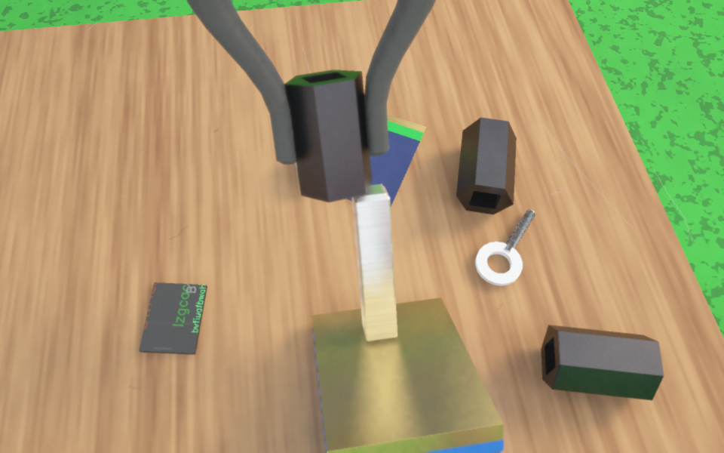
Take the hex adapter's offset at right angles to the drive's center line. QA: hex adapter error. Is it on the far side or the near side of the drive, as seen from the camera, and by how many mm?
Far side, 2 mm

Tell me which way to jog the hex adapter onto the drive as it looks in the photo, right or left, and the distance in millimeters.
Right, 12 millimeters

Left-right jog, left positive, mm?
-12 mm

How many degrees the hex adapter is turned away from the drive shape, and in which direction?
11.6° counterclockwise

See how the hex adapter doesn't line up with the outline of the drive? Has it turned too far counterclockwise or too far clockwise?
counterclockwise
